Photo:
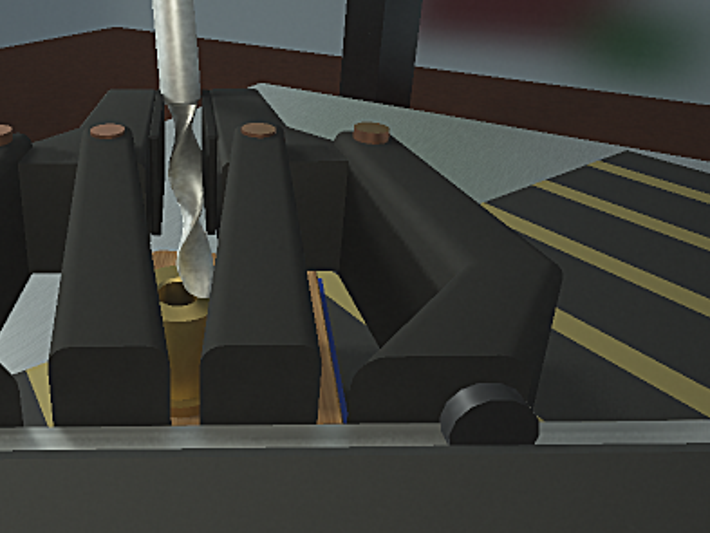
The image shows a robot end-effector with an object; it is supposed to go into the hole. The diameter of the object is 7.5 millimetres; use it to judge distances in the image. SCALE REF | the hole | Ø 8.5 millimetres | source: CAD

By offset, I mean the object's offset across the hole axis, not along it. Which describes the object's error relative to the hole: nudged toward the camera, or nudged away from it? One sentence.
It's nudged toward the camera.
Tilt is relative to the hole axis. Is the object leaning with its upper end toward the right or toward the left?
Its upper end is leaning toward the left.
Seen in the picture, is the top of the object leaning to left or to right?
left
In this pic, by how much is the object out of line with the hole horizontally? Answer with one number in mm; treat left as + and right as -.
-3.8 mm
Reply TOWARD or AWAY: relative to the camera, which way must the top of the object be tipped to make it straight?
TOWARD
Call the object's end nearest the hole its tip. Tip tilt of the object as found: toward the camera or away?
As found, the tip is tilted 5° toward the camera.
